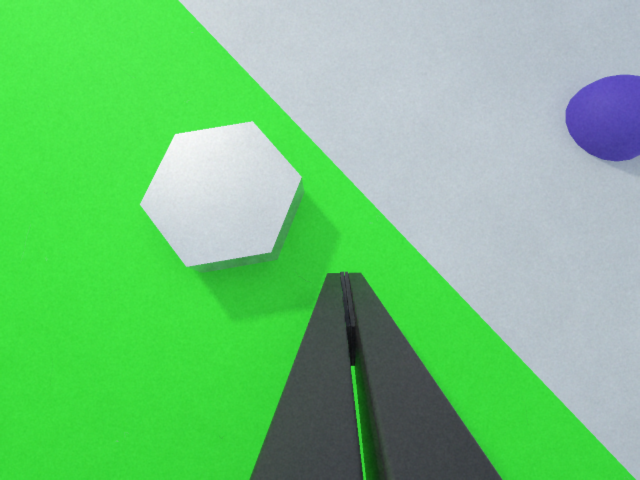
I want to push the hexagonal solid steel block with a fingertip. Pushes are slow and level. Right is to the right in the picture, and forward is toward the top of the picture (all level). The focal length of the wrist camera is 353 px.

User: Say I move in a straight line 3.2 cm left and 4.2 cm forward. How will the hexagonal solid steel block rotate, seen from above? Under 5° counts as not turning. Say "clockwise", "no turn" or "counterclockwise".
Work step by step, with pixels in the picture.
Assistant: The push goes from [344, 287] to [273, 198].
In the picture, it goes mostly up.
The center of mass is at [227, 197]. Projected to the push's height, it's at [224, 194].
The push's line passes right of the center of mass.
Pushing up, right of the center of mass, turns it counterclockwise.
Answer: counterclockwise
